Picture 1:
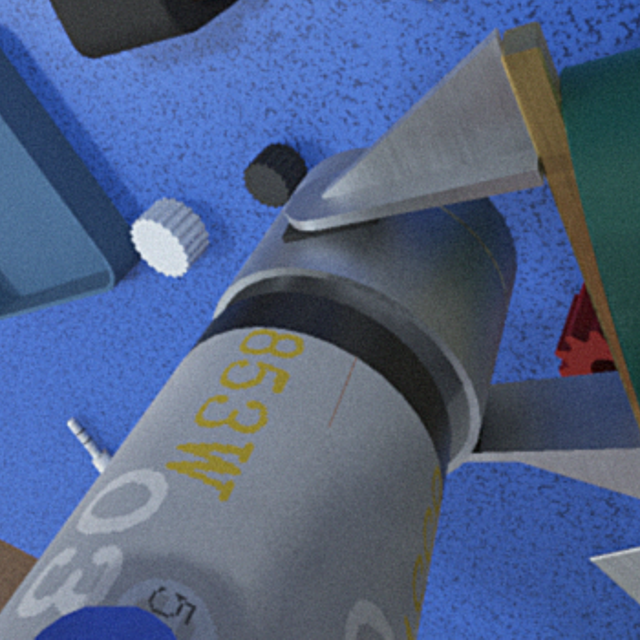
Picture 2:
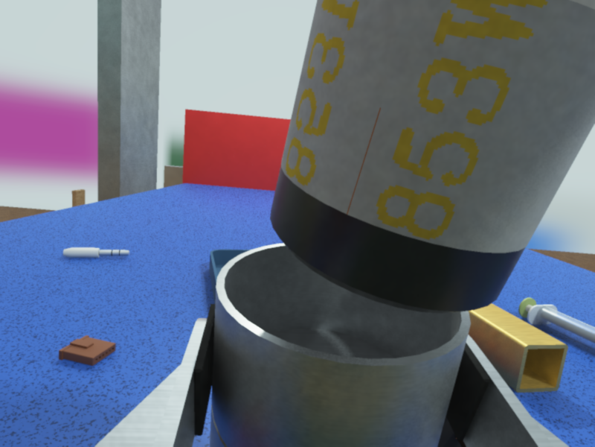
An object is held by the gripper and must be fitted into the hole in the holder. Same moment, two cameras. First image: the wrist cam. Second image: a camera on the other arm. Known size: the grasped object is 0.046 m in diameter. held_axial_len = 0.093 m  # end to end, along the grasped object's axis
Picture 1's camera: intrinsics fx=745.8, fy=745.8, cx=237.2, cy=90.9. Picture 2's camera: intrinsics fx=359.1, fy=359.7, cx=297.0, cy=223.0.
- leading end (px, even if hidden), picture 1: (317, 401)
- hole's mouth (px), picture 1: (335, 381)
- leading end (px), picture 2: (378, 245)
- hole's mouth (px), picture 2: (339, 284)
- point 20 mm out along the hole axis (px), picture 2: (352, 196)
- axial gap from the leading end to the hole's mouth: 11 mm
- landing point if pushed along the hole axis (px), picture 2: (369, 293)
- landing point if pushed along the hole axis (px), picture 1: (338, 356)

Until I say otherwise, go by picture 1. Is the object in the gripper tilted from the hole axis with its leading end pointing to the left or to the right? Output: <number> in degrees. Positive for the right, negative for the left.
-1.1

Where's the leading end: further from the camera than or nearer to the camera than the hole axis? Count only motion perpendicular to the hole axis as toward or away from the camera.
nearer

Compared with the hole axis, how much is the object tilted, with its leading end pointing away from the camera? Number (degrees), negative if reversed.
10.2
